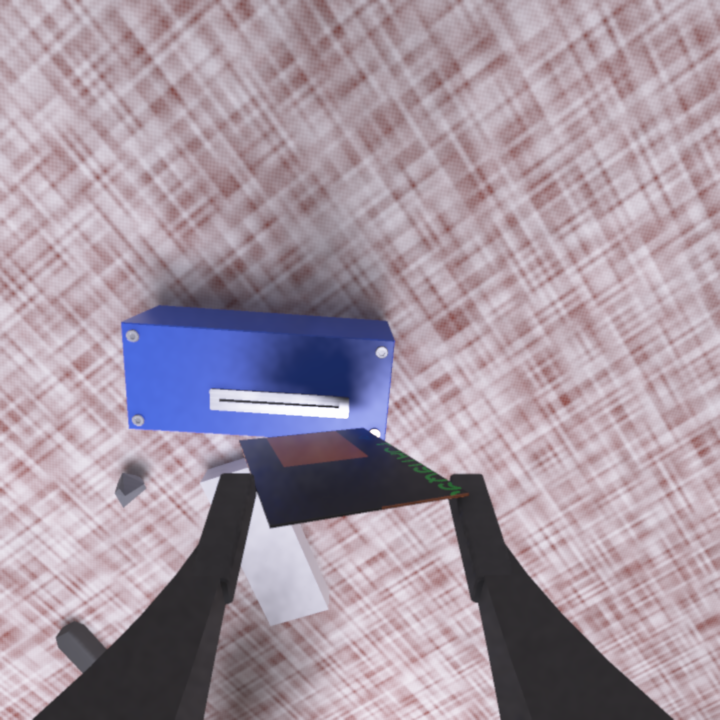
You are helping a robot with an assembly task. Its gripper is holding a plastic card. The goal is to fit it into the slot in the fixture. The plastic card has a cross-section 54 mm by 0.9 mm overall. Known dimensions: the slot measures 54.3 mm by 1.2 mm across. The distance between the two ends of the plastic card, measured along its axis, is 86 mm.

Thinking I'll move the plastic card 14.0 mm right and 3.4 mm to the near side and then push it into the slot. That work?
Not yet. That move goes the wrong way. Tilt the plastic card's back end 13.6 degrees left and 17.0 degrees to the far side, pivoting on its tip. Roll it 3.4 degrees clockwise, as seen from its back end. Shift the plastic card 14.0 mm left and 3.4 mm to the near side. Then slide it straight in.
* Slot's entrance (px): [279, 403]
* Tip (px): [303, 434]
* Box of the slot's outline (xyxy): [222, 398, 336, 408]
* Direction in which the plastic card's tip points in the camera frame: [-0.33, -0.07, 0.94]
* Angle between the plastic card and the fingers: 32.5 degrees
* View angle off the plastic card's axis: 18.0 degrees
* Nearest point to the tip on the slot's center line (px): [273, 418]
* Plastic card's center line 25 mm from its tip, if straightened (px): [297, 463]
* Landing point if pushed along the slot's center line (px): [307, 418]
